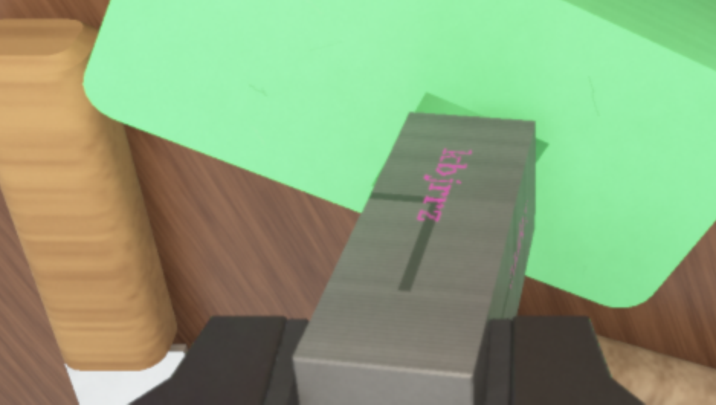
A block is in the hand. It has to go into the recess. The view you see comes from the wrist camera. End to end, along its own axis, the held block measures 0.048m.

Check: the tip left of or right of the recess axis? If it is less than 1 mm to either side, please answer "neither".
Right

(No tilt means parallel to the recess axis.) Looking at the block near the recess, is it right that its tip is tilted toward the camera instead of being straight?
No

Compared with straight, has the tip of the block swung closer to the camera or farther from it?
farther

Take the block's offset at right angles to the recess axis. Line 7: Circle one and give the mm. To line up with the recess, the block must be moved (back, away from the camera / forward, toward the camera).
Back, away from the camera, 5.4 mm

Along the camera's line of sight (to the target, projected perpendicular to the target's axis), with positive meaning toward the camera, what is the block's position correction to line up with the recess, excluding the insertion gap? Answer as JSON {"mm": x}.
{"mm": -5.4}

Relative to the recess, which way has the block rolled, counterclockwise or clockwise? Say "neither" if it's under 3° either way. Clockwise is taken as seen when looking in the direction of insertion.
Counterclockwise

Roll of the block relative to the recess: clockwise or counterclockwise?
Counterclockwise

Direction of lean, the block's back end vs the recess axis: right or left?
Left

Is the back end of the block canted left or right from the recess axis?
Left

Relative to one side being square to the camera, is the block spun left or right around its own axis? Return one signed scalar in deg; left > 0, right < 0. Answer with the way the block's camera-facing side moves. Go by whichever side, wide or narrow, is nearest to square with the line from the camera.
16
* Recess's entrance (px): [459, 165]
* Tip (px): [473, 169]
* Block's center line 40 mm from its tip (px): [405, 377]
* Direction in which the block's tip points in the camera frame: [0.12, -0.44, 0.89]
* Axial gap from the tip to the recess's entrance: 7.0 mm
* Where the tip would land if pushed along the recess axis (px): [476, 138]
